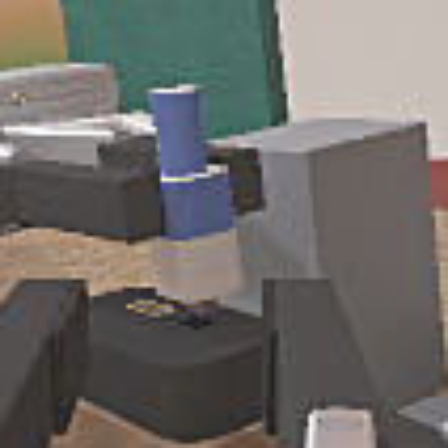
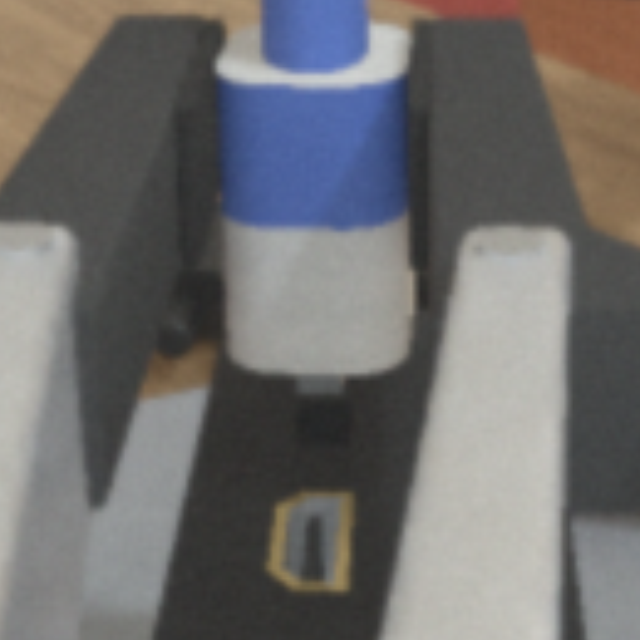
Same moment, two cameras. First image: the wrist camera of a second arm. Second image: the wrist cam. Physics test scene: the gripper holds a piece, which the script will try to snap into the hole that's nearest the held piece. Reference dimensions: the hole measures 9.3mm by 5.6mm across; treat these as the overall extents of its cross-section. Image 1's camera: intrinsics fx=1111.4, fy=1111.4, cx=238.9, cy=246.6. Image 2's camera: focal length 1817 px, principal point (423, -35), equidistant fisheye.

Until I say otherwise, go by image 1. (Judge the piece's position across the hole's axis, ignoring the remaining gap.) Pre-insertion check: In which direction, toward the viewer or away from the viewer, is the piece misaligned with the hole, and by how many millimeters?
Toward the viewer, 2 mm
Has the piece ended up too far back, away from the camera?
No
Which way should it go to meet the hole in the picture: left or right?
Left
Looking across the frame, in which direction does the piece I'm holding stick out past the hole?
To the right.
